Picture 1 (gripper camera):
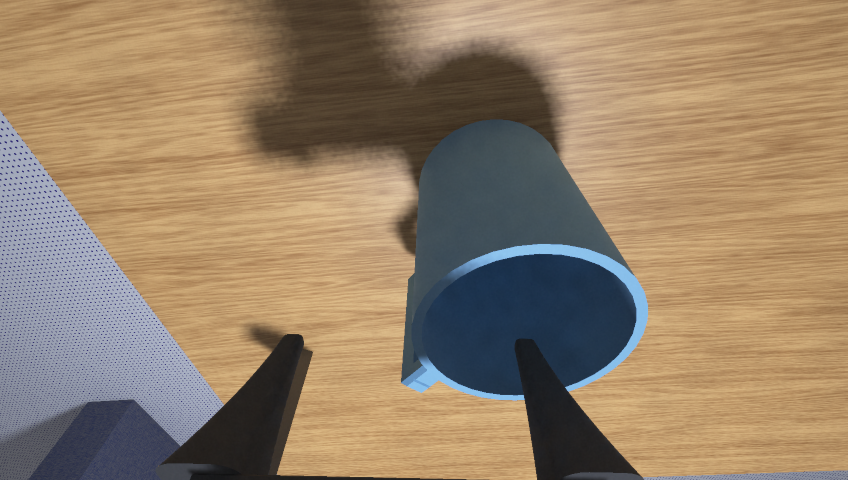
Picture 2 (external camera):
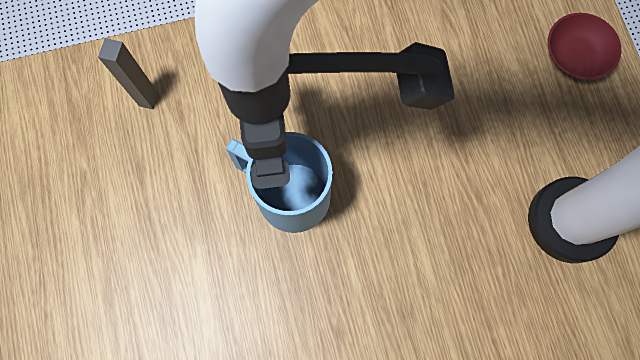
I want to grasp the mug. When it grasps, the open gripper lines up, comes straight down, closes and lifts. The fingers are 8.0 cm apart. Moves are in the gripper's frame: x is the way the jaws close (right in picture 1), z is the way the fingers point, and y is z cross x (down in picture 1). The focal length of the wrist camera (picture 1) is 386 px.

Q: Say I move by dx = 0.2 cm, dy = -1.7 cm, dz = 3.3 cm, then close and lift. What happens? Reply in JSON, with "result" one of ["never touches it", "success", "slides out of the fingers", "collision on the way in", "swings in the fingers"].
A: {"result": "success"}
